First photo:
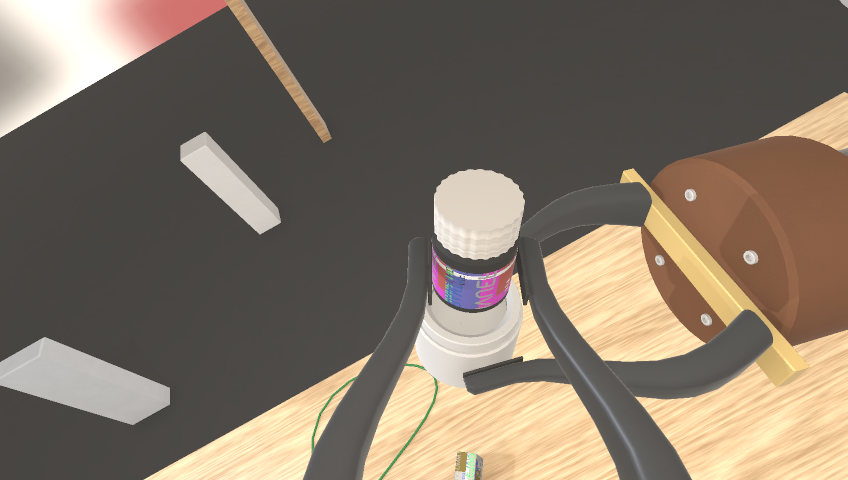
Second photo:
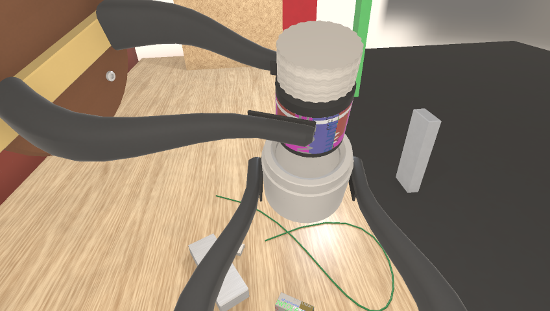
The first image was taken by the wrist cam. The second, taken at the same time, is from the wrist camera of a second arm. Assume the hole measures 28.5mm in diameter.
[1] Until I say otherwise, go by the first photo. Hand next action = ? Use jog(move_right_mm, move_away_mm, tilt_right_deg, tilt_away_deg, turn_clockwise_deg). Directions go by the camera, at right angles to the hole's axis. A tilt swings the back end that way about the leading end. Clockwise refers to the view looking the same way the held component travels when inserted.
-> jog(0.0, 0.0, 0, 0, 0)
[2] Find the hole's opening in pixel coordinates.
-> (468, 297)
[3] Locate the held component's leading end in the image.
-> (470, 283)
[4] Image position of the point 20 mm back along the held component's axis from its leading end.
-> (474, 246)
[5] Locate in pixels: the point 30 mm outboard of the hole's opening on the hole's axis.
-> (474, 244)
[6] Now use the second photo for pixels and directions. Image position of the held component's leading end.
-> (309, 134)
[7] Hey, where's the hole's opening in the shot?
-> (307, 148)
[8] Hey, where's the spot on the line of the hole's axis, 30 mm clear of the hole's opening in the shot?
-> (313, 95)
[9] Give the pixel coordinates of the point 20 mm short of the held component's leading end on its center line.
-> (313, 96)
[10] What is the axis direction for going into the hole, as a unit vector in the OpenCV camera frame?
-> [0.02, 0.60, 0.80]
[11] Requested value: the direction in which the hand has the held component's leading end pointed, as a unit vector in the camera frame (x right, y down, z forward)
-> [0.02, 0.60, 0.80]
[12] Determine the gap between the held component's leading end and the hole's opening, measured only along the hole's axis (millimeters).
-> 9.2
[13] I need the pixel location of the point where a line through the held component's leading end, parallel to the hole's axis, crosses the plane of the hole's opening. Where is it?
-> (307, 148)
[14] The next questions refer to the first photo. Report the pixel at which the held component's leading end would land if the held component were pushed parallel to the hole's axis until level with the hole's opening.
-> (468, 297)
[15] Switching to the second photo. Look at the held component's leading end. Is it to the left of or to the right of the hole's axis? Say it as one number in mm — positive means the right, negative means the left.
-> 0.0
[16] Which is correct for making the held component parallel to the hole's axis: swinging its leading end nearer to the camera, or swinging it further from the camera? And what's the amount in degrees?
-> 0°
